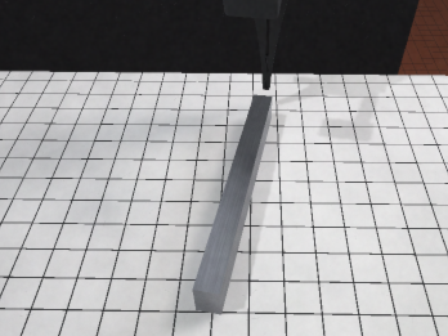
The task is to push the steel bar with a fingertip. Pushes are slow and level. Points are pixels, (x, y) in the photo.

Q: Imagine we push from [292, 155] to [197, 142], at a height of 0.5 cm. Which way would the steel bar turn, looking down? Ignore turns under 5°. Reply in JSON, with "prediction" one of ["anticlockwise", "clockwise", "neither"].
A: {"prediction": "anticlockwise"}

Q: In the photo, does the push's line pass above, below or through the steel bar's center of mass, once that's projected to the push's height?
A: Above it

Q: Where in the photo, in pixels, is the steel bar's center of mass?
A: [240, 185]

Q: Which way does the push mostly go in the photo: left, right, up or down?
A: left
